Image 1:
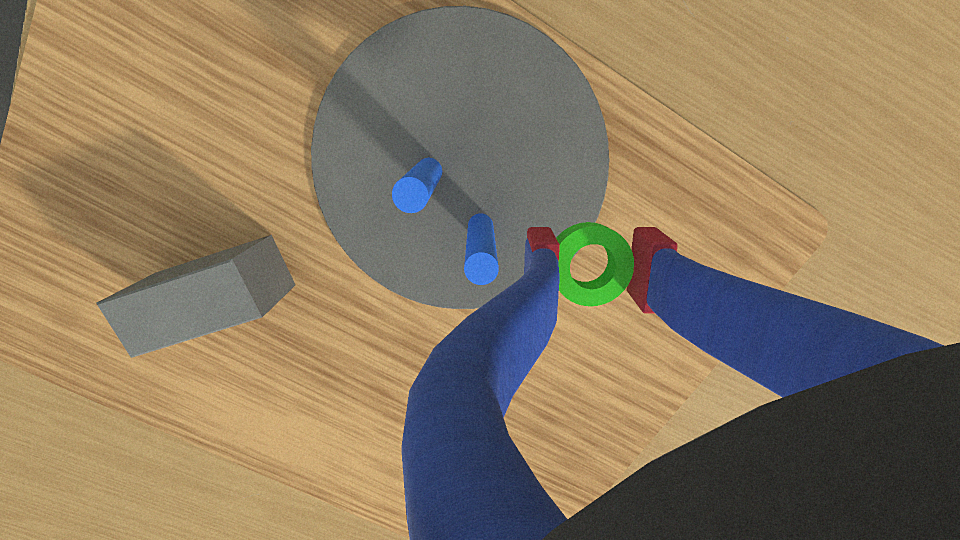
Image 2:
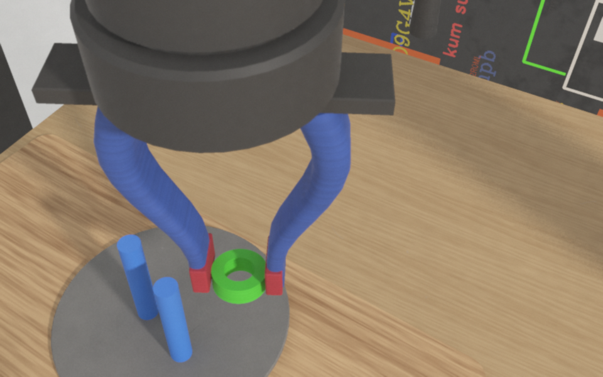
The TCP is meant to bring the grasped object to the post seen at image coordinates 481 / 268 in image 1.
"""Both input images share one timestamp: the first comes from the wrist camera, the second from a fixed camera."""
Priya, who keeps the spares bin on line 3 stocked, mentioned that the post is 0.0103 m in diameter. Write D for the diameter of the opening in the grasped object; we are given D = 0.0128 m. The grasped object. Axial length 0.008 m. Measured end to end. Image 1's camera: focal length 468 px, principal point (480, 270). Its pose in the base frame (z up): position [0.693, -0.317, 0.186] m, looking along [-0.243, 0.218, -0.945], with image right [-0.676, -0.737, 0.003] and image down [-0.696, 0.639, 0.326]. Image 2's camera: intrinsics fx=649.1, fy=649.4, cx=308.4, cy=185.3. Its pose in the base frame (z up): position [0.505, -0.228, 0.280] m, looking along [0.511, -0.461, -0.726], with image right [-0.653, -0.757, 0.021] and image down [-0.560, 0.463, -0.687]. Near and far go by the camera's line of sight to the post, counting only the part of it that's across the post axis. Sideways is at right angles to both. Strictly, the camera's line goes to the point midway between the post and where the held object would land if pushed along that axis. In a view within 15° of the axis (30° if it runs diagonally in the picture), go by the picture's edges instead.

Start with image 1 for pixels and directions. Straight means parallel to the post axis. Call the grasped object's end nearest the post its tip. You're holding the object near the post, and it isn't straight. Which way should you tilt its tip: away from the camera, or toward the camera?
toward
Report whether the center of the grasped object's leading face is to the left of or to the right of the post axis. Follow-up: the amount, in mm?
right, 29.9 mm
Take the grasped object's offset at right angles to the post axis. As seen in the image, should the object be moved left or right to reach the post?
Left
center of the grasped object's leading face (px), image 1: (586, 260)
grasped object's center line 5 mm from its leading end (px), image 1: (590, 264)
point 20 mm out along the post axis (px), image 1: (481, 294)
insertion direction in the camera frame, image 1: [0.00, -0.33, 0.95]
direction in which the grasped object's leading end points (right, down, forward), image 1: [-0.01, -0.24, 0.97]
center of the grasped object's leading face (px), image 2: (240, 282)
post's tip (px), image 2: (165, 287)
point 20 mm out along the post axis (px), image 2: (158, 258)
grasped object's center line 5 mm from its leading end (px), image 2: (239, 274)
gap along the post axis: 1.2 mm
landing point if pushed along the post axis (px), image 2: (240, 284)
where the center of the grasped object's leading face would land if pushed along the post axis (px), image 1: (585, 259)
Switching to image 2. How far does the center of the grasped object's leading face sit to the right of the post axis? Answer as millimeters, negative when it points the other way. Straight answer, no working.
30.4
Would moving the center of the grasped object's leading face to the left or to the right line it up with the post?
left
